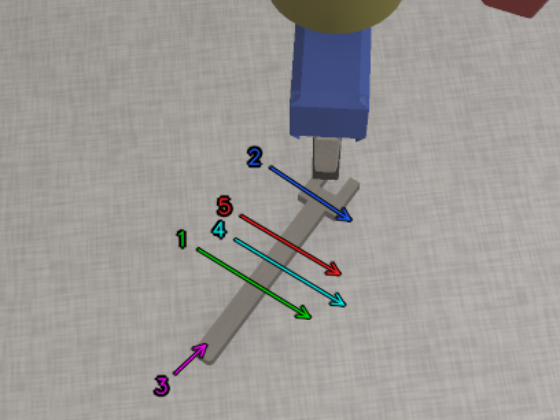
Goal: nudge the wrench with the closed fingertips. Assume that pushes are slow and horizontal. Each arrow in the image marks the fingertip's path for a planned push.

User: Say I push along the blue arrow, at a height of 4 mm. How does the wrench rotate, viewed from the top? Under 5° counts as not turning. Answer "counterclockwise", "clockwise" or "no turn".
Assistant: clockwise
